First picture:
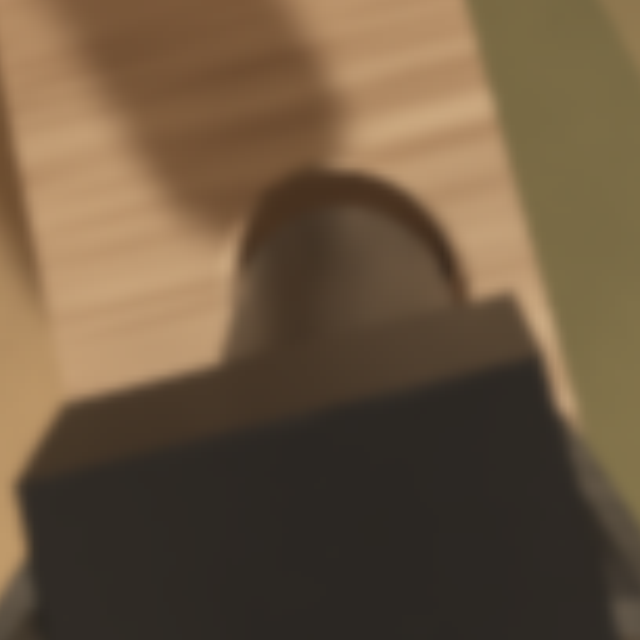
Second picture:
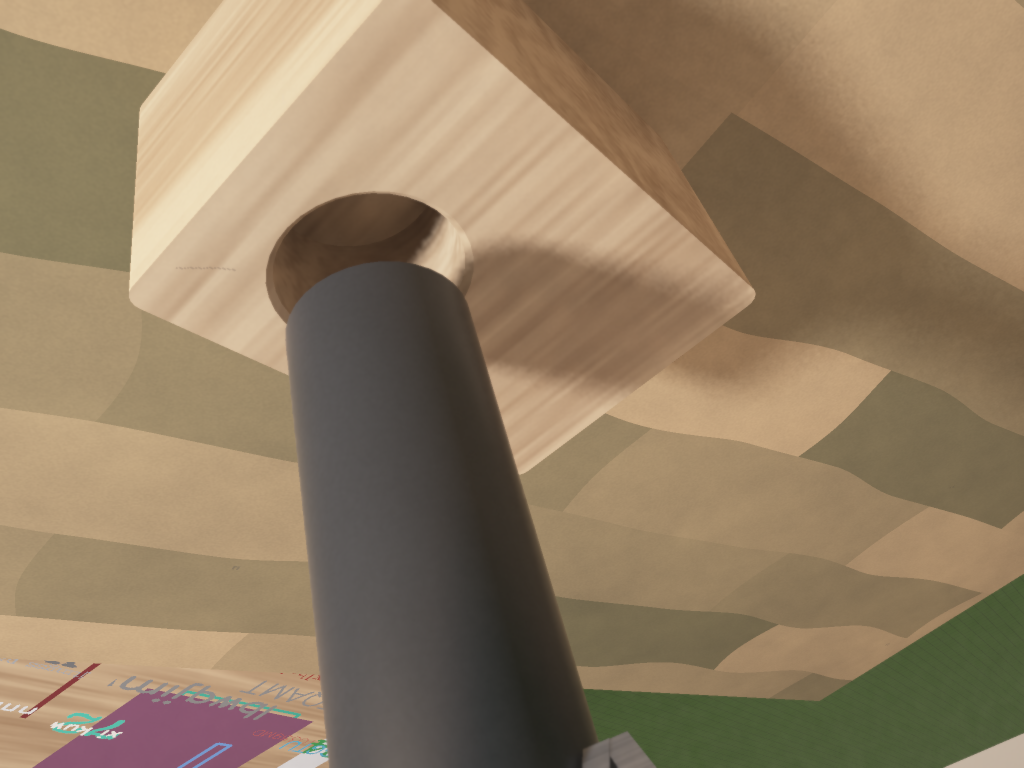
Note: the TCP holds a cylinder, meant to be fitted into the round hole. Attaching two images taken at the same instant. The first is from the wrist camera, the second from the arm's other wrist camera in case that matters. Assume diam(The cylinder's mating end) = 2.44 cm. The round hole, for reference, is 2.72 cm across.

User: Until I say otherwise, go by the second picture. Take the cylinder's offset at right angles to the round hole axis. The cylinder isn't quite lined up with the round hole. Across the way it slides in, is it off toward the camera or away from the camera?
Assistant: toward
